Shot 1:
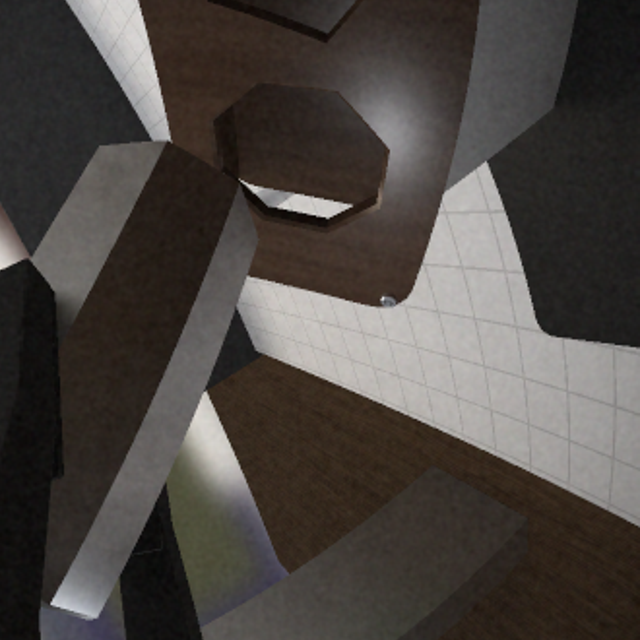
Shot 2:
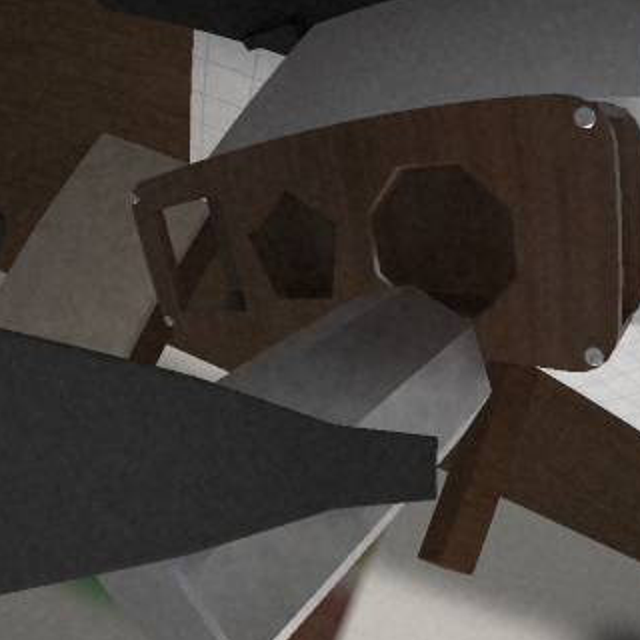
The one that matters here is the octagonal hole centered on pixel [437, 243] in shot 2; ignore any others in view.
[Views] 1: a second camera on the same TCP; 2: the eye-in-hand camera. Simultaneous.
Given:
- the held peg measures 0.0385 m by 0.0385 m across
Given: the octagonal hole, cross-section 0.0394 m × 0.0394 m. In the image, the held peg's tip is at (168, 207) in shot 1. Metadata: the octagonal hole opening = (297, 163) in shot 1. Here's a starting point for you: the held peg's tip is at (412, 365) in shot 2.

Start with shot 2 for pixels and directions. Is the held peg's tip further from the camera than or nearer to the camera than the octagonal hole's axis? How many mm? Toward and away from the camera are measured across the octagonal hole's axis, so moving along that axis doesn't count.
Further, 11.3 mm

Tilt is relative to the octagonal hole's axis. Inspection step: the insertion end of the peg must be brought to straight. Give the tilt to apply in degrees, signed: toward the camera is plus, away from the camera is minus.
2°

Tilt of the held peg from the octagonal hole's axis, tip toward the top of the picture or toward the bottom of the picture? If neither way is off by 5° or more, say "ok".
ok

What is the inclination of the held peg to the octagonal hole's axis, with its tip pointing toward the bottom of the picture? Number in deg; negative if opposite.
-1
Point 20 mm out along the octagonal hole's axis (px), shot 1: (280, 224)
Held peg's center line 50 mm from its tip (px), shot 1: (69, 410)
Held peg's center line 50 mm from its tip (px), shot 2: (273, 483)
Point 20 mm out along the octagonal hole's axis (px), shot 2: (393, 263)
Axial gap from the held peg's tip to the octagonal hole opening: 20.2 mm
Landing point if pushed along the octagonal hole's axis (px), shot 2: (451, 335)
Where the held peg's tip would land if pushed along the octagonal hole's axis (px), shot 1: (195, 151)
